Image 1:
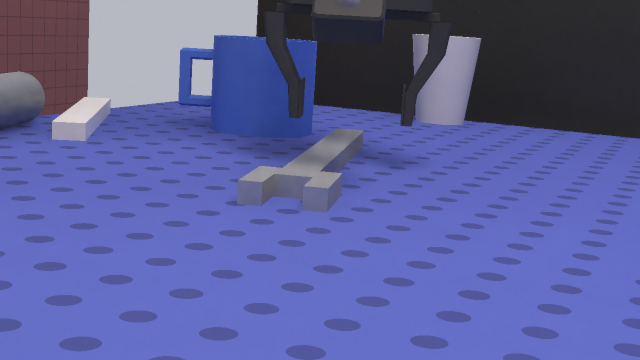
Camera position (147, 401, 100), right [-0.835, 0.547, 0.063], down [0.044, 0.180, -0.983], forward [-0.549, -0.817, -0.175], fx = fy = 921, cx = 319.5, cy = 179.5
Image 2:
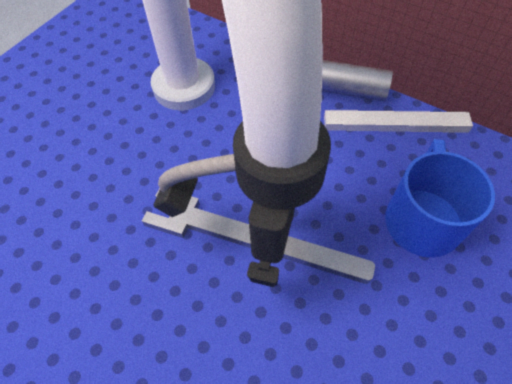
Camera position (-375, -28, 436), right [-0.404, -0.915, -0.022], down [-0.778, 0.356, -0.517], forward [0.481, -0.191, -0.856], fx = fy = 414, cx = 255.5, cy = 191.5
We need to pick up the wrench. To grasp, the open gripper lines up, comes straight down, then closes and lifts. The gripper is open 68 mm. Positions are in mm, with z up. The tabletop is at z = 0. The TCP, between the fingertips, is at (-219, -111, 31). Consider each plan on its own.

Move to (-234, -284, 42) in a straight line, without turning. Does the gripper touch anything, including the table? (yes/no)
yes

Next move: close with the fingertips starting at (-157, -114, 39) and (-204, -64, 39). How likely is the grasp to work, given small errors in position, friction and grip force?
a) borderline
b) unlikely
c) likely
b

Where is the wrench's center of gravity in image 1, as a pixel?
(320, 163)

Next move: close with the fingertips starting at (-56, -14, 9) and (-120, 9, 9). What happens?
A finger hits the wrench on the way in.

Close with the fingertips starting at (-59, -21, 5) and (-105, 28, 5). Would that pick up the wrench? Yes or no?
No

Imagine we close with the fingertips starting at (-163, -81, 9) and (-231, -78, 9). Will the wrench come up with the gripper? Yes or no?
No

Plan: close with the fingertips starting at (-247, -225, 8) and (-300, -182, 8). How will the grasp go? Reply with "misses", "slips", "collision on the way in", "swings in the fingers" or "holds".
collision on the way in

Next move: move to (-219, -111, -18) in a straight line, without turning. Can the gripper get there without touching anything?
No.
